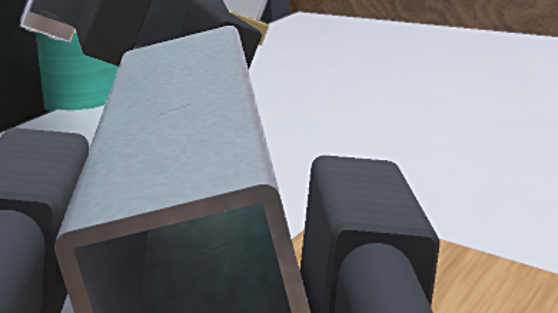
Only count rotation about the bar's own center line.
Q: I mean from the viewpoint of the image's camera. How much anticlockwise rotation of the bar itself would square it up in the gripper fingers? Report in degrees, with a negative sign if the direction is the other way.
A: -19
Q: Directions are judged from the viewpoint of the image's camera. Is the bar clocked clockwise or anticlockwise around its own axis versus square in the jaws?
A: Anticlockwise
